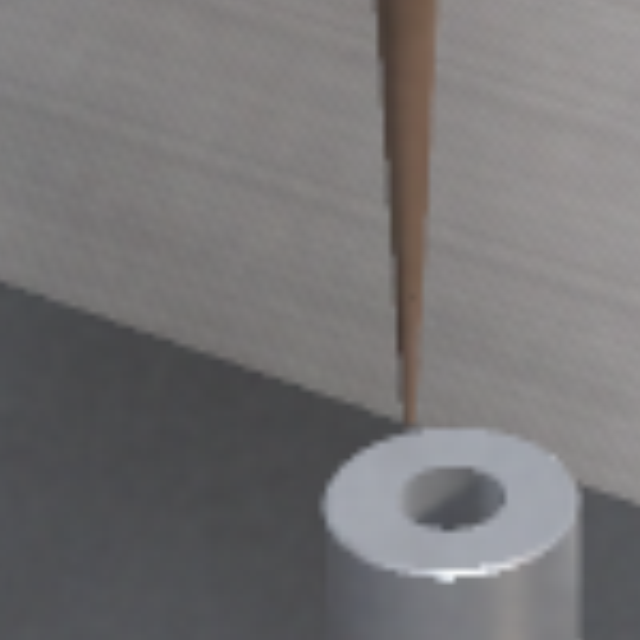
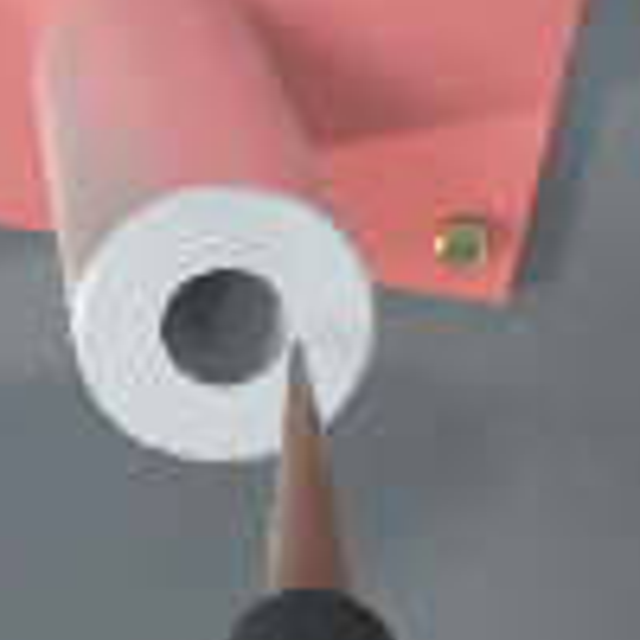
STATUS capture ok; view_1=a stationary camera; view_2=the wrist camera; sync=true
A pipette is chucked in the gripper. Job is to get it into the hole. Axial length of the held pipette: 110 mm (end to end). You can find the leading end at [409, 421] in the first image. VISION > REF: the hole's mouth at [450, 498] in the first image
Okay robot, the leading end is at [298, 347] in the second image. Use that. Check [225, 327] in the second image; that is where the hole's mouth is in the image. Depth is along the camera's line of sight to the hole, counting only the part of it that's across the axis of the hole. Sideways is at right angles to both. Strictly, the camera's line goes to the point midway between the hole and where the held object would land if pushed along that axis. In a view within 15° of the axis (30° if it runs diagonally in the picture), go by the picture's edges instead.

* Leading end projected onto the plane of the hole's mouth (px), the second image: [286, 315]
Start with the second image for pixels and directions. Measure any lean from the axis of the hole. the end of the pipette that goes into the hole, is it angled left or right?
right
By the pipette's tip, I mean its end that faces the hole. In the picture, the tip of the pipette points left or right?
right
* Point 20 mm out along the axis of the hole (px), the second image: [263, 451]
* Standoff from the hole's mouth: 5.7 mm
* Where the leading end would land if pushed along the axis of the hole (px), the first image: [411, 479]
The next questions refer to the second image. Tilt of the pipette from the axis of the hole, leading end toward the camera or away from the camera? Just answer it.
Away
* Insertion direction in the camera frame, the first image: [0.02, 0.82, 0.58]
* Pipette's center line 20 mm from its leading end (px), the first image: [408, 234]
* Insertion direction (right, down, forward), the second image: [0.05, -0.31, 0.95]
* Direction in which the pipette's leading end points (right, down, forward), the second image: [0.18, -0.24, 0.95]
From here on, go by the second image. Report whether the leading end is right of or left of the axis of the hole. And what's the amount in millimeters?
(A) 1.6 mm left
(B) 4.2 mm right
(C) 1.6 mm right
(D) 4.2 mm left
B
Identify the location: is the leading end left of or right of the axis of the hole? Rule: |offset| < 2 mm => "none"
Right
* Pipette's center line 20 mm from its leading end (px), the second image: [302, 455]
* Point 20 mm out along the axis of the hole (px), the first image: [445, 290]
